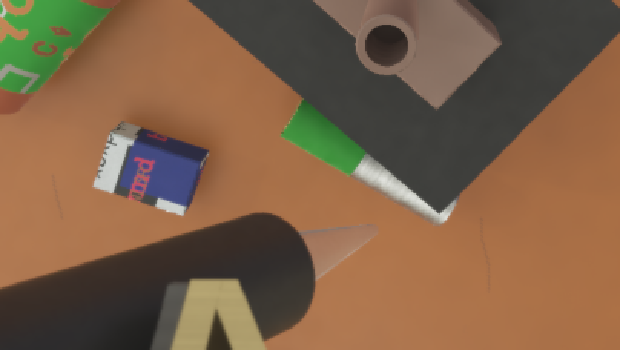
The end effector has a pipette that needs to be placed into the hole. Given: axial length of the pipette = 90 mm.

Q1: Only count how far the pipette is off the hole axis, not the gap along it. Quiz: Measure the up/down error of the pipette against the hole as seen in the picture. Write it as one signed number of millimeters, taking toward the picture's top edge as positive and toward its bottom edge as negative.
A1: -10.9 mm

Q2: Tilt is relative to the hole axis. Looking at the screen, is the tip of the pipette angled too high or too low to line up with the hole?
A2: Too low

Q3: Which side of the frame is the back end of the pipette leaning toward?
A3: Left

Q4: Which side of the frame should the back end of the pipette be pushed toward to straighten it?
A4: Right

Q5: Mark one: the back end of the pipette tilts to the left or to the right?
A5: left
